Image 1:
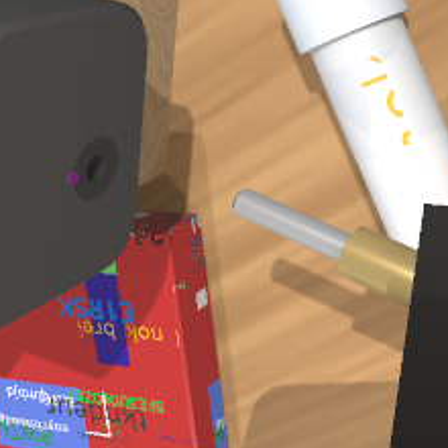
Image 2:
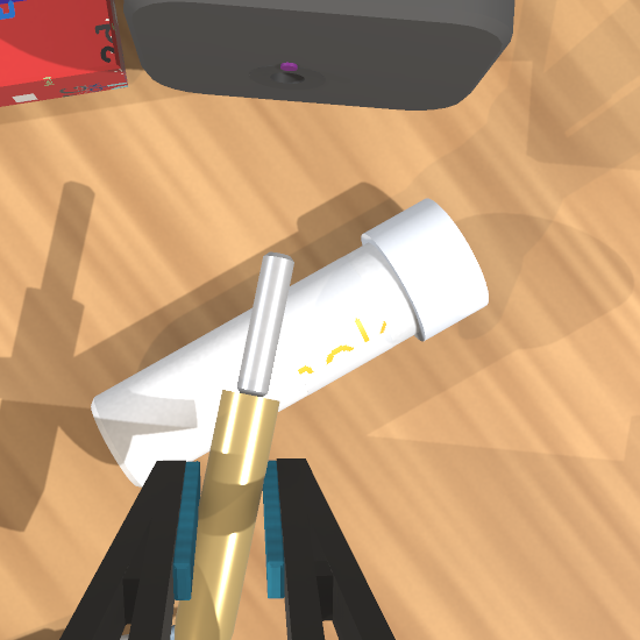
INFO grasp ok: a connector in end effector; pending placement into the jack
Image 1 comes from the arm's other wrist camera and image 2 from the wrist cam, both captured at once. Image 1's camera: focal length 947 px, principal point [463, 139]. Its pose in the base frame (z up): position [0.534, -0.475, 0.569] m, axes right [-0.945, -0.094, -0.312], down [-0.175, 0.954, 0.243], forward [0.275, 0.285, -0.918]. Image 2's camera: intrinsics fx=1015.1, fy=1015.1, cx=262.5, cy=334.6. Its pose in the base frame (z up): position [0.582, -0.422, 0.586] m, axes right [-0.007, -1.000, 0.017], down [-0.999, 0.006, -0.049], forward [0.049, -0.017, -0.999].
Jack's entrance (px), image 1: [96, 168]
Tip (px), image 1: [238, 199]
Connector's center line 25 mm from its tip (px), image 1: [396, 271]
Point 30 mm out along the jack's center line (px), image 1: [280, 226]
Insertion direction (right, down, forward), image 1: [-0.93, -0.25, 0.25]
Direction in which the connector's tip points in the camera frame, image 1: [-0.90, -0.37, 0.22]
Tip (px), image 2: [279, 254]
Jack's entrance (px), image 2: [287, 77]
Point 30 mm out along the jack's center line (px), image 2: [269, 317]
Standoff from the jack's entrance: 21.9 mm
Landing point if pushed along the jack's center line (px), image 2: [292, 83]
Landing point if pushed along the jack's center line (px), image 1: [106, 159]

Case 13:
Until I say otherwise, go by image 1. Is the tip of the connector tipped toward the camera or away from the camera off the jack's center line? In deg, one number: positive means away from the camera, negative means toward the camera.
-3

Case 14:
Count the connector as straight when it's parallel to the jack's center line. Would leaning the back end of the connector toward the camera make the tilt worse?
No

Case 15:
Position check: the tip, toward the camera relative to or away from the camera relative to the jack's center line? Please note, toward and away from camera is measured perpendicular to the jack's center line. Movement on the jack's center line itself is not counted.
Away

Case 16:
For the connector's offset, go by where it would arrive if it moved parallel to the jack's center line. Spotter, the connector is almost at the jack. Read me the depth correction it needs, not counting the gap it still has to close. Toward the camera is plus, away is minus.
+1.7 mm

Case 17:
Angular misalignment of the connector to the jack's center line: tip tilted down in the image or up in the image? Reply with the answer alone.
Up

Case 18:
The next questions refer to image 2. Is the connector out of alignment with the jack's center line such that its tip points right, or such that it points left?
Right

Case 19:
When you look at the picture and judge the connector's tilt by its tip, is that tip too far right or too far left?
The tip is too far right.

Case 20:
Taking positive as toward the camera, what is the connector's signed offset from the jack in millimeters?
-2.3 mm

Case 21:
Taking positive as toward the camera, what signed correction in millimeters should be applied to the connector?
+2.3 mm
